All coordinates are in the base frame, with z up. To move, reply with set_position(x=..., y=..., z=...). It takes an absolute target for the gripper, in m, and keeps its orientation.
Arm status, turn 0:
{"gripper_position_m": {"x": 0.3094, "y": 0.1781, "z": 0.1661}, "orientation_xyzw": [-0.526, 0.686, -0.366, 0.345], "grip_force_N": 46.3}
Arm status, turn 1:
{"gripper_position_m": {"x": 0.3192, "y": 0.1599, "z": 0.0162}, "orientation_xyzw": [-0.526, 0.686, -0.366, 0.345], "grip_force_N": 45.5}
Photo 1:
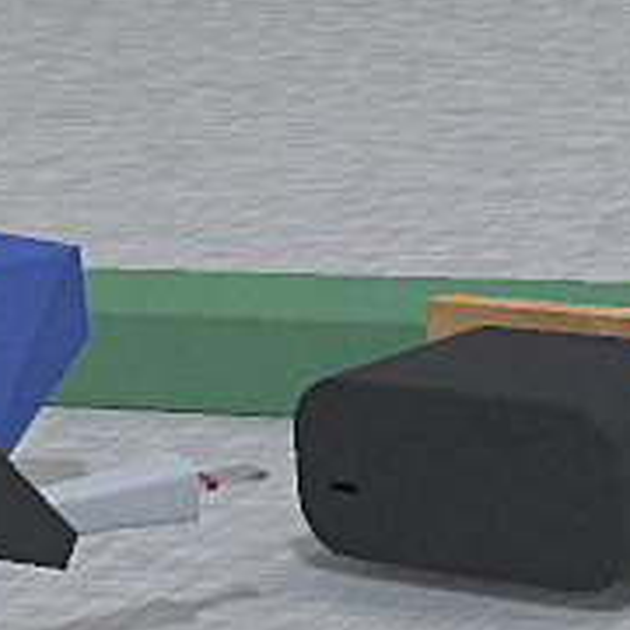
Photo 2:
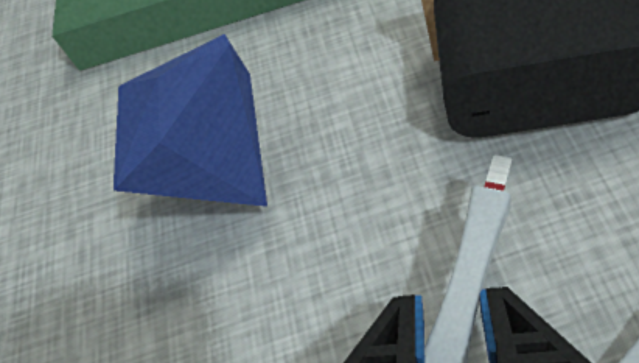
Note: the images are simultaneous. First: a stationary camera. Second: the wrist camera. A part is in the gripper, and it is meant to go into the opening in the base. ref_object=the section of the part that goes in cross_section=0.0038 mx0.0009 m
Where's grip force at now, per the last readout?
45.5 N
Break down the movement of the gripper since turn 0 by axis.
{"x": 0.0098, "y": -0.0182, "z": -0.1499}
